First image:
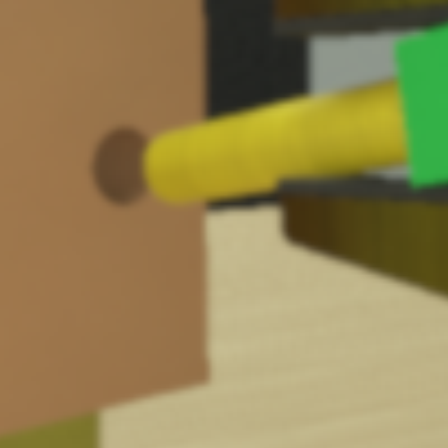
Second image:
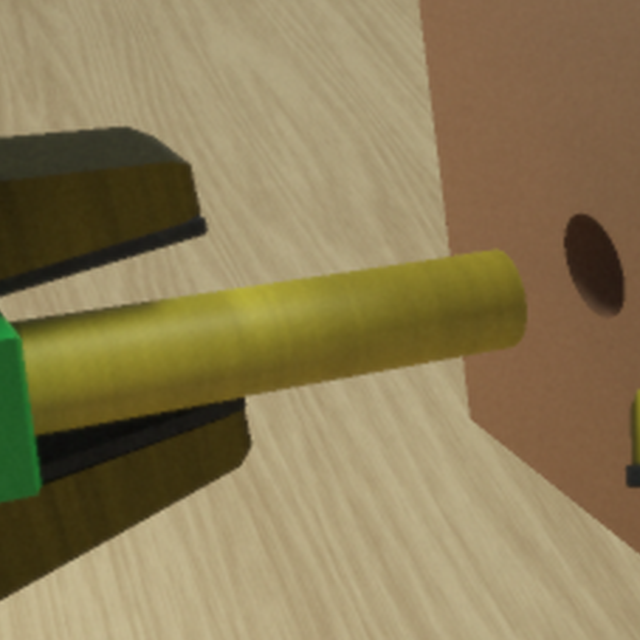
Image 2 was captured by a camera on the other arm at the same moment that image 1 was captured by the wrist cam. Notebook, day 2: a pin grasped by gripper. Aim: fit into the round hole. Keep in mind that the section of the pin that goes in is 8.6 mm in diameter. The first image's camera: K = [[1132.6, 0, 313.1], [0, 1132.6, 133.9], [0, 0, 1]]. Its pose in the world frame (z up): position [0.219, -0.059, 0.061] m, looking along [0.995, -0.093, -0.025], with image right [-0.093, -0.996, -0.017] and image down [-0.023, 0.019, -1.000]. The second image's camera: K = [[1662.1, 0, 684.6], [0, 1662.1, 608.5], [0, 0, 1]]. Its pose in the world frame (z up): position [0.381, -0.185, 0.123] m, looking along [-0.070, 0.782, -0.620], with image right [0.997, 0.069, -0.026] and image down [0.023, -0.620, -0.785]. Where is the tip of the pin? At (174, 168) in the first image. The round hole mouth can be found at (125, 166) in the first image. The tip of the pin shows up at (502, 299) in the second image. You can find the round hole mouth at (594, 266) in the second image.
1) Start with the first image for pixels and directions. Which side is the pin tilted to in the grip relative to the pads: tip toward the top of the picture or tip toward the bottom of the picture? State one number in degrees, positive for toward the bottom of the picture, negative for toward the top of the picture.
+9
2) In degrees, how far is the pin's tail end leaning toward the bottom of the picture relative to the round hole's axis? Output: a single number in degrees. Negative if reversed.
-8
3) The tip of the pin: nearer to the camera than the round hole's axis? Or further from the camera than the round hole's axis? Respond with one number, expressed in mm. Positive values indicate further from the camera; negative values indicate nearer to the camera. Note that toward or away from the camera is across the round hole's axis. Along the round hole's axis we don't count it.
0.0
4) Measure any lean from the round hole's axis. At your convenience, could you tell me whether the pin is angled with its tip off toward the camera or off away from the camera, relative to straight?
Away
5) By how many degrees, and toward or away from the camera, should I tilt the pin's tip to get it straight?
3 degrees, toward the camera.
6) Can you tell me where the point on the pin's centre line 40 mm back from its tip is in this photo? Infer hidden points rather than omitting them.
(426, 116)
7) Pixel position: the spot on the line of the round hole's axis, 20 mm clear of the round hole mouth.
(232, 170)
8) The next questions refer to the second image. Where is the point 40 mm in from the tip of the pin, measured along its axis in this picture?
(39, 376)
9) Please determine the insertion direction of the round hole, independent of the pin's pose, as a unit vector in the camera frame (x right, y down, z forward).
[0.80, -0.39, 0.46]
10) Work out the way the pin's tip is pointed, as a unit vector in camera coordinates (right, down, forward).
[0.82, -0.24, 0.51]
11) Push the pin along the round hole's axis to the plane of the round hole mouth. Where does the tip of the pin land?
(594, 266)
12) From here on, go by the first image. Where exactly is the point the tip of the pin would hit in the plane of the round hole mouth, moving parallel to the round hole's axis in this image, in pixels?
(125, 166)
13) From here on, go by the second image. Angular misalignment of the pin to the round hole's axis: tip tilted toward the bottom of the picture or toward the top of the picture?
Down
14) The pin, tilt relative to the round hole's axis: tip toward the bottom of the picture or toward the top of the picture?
Down
